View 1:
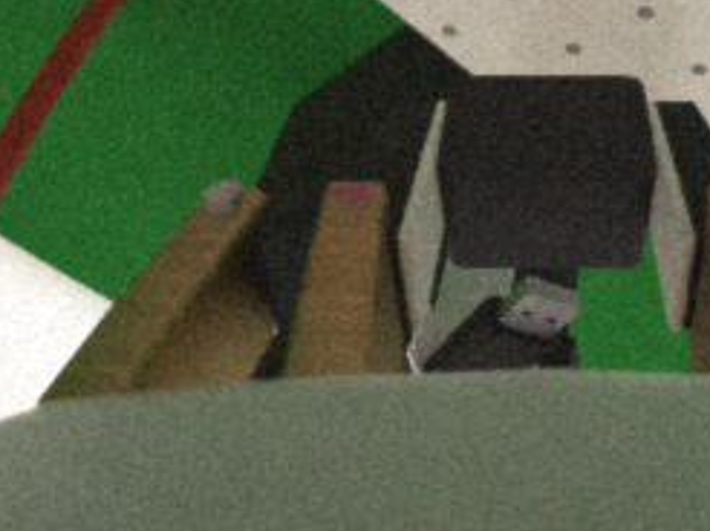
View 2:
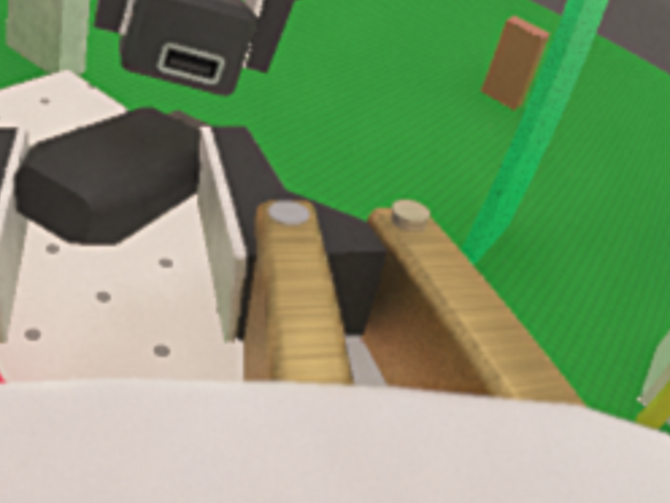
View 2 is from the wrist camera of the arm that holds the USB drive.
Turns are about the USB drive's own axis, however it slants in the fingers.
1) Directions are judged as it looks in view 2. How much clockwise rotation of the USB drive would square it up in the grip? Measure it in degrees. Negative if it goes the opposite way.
-19
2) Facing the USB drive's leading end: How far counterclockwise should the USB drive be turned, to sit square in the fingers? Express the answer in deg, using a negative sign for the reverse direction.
-19
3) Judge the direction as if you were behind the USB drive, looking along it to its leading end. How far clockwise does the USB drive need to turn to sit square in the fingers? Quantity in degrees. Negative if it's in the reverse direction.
-19
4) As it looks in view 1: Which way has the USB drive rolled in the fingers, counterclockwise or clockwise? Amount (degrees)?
Counterclockwise, 19°
